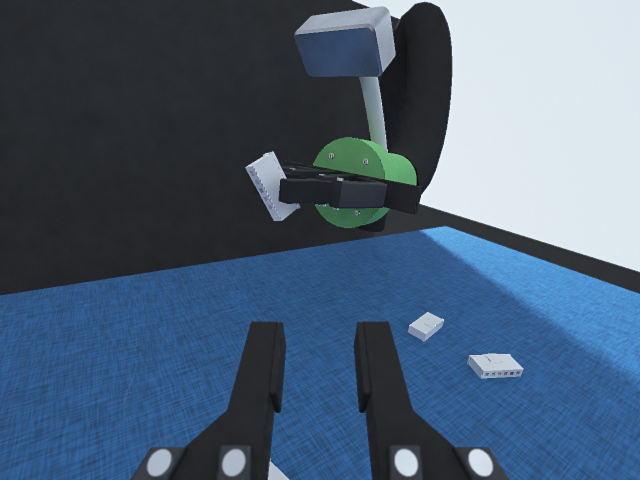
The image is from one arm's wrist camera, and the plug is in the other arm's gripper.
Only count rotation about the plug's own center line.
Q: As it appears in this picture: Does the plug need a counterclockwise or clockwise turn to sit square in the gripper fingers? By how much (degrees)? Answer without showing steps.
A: 18° clockwise
